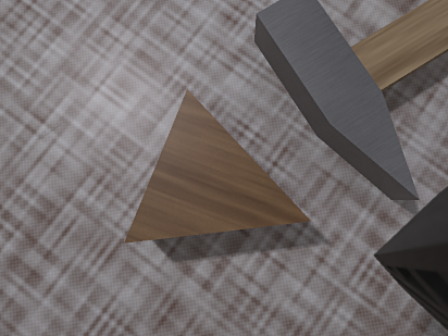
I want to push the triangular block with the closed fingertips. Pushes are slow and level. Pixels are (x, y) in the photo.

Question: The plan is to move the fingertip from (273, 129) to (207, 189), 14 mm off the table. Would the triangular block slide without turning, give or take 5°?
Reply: Yes.
